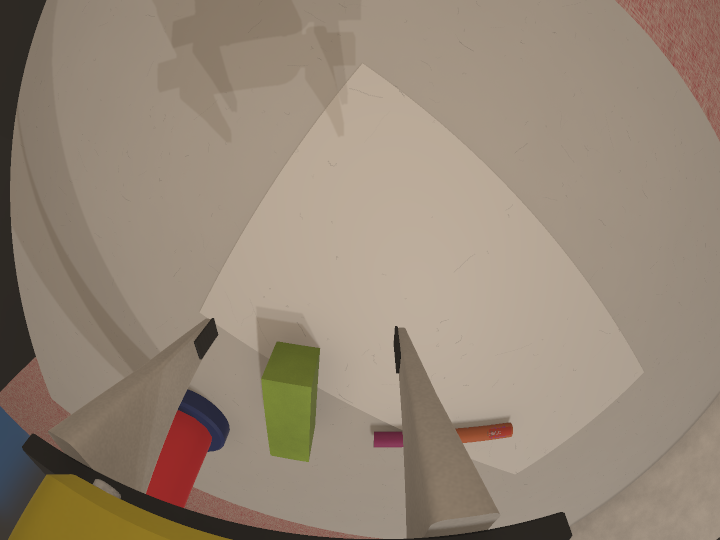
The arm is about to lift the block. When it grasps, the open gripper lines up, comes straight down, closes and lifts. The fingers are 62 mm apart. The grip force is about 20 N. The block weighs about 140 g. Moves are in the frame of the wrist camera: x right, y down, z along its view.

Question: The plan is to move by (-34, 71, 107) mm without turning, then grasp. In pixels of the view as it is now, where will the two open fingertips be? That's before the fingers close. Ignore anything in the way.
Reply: (244, 393) and (326, 400)

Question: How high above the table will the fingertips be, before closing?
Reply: 38 mm

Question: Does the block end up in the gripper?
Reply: Yes
